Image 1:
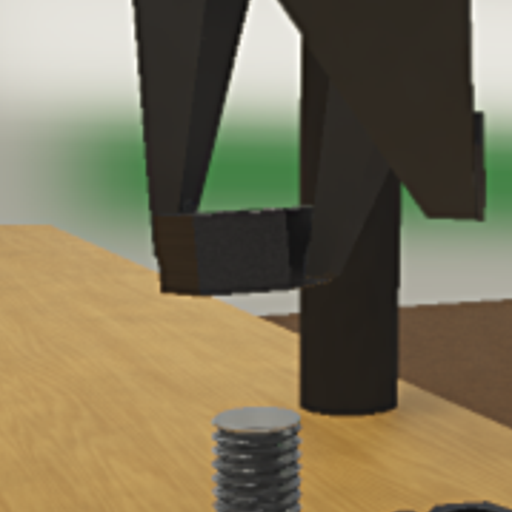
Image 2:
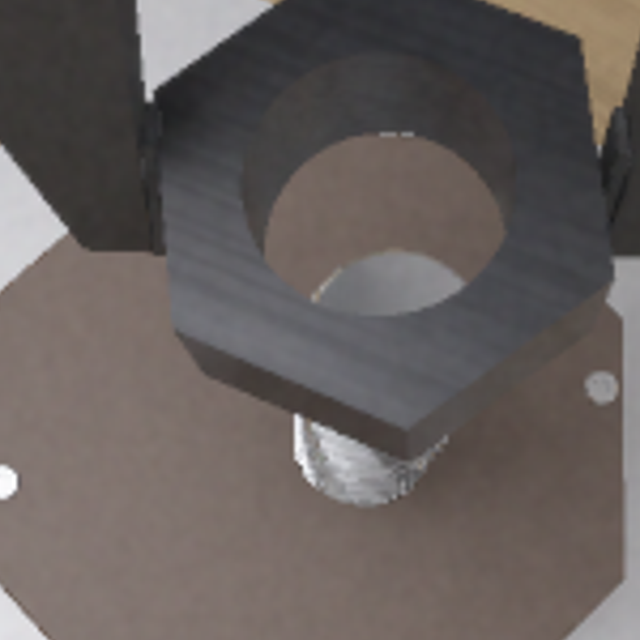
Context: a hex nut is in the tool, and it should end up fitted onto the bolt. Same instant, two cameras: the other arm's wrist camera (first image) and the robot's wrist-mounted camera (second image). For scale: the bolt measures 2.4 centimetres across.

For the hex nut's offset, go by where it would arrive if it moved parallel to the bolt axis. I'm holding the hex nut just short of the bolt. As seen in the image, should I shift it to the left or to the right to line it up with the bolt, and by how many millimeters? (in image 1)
To the right, 2 mm
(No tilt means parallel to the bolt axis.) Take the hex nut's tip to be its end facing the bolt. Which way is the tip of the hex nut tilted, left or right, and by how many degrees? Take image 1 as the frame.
Right, 4 degrees
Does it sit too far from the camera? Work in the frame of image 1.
Yes.
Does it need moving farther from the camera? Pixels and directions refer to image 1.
No.
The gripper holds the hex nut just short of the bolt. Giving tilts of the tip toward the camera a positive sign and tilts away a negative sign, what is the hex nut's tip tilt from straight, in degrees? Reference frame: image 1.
+3°
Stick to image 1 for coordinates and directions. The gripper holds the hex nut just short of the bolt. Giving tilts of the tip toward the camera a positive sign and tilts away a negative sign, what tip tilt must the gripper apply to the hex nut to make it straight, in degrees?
-3°
